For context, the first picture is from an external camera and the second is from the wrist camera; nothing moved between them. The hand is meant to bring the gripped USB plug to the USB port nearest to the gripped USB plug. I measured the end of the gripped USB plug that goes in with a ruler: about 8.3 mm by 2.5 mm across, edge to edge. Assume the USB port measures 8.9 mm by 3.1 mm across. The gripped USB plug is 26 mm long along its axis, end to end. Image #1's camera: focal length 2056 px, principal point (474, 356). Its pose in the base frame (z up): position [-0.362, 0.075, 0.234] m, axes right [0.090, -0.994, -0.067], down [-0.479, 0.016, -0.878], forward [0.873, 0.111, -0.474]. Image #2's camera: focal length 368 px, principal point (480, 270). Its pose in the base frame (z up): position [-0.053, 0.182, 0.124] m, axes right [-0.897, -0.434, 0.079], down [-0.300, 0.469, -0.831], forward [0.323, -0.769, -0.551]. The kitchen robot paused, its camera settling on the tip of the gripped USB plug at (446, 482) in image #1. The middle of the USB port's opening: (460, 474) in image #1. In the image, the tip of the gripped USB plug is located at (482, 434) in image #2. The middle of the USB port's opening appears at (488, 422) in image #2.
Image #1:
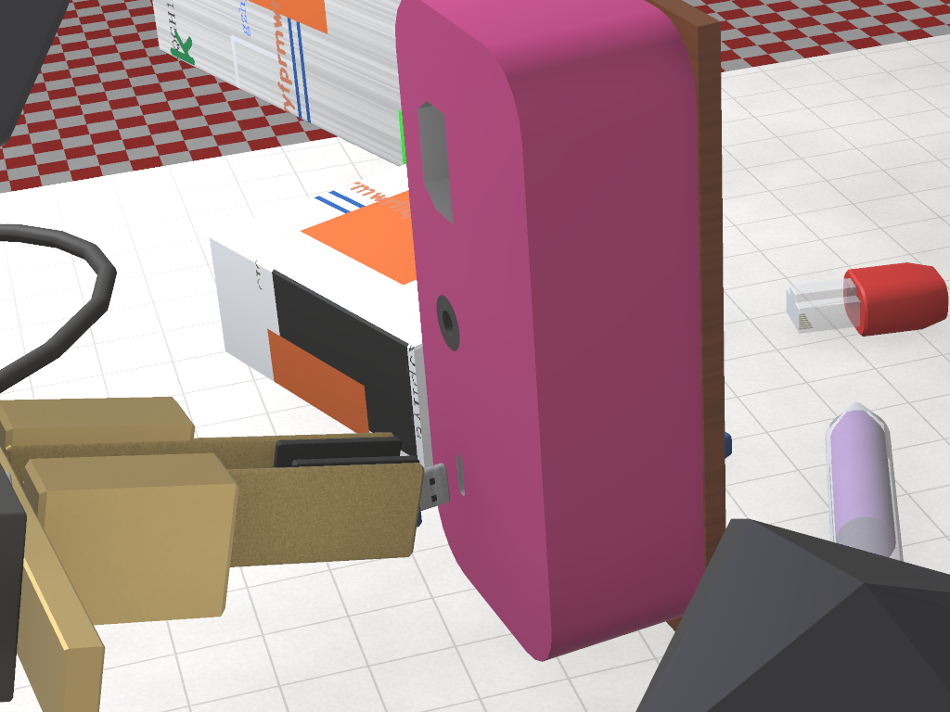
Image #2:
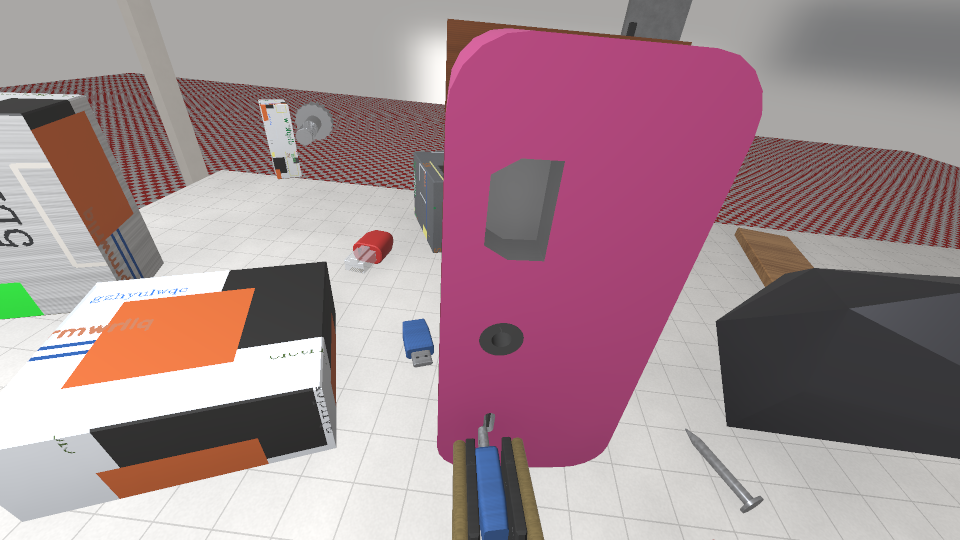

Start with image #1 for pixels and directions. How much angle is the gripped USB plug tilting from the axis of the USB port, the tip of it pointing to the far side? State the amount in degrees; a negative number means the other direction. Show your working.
If it were straight, the gripped USB plug would be seen about 73° from end-on
It's seen about 70° from end-on
Its tail end leans 73 - 70 = 3° to the near side, so its tip points to the far side
=> 3

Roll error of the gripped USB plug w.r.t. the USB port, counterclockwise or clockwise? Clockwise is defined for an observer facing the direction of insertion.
counterclockwise

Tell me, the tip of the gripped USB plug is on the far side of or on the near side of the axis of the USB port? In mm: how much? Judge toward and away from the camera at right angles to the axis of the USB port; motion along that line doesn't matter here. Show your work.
Image #1: tip at (446, 482), USB port at (460, 474)
Image #2: tip at (482, 434), USB port at (488, 422)
Let g be the gap along the axis, d the offset away from image #1's camera, and s the offset downward in image #1
s ≈ 0.6 mm
In image #1 it looks 3.0 mm out along the axis: 0.95 g + 0.3 d = 3.0
In image #2 it looks -2.1 mm across the axis (right is positive): -0.9 d + 0.43 s = -2.1
Solving: g = 2.3 mm, d = 2.6 mm
=> 2.6 mm to the far side

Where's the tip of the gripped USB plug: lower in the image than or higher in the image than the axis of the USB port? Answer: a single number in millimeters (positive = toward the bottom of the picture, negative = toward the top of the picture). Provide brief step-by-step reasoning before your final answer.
Tip at (446, 482), USB port at (460, 474)
Gap along the axis ≈ 2.3 mm
Pushed straight in, it lands at (457, 478)
Its miss has a component of 3.1 px toward the bottom of the picture
Scale that way ≈ 5.29 px/mm
Offset = 3.1 / 5.29 = 0.6 mm
=> 0.6
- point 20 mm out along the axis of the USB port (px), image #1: (361, 503)
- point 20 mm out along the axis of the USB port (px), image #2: (495, 498)
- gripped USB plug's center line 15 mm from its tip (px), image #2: (489, 490)
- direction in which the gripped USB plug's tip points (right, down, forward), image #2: [-0.11, -0.55, 0.82]
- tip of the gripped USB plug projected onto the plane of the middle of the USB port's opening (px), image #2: (481, 426)

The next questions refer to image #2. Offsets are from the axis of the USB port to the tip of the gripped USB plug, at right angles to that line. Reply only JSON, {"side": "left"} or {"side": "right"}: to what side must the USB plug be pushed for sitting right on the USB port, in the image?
{"side": "right"}

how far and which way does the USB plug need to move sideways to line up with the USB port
2.1 mm right

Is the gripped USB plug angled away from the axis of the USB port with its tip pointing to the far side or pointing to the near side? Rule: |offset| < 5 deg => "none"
none
